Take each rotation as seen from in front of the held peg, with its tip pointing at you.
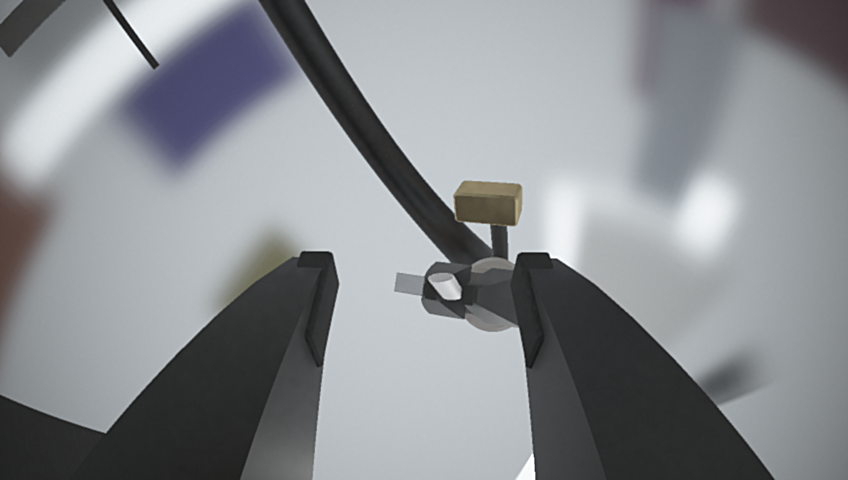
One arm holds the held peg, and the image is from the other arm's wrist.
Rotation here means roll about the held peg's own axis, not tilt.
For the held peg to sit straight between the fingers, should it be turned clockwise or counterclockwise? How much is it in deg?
12.7° clockwise
